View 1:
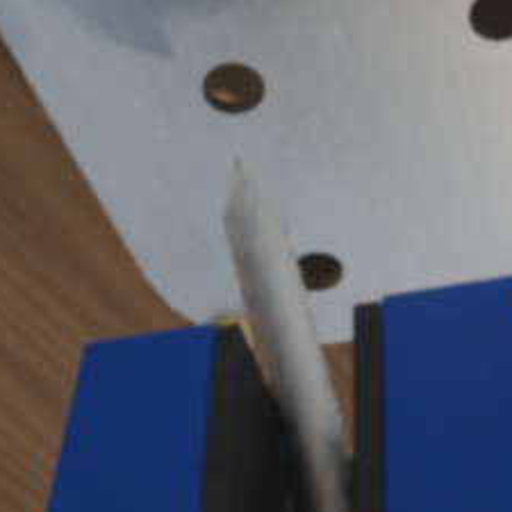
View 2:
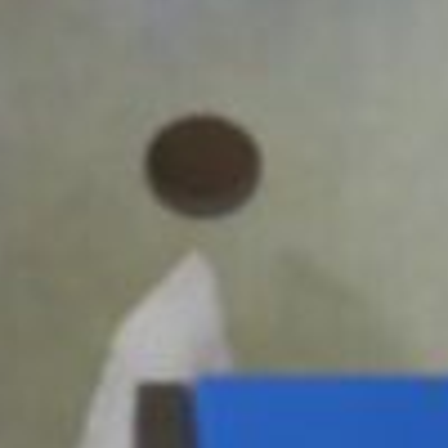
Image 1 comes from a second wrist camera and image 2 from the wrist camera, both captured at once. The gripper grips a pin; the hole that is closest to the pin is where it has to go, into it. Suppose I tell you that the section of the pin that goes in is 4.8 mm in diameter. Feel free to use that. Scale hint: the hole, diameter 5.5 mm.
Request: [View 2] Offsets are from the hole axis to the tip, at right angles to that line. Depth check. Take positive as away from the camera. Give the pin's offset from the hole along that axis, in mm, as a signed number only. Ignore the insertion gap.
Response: -0.6
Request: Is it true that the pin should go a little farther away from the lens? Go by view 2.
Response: Yes
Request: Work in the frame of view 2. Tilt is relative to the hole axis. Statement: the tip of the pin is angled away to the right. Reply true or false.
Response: true
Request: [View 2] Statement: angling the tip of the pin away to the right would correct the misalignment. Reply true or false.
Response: false
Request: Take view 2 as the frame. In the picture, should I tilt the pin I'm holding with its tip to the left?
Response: Yes
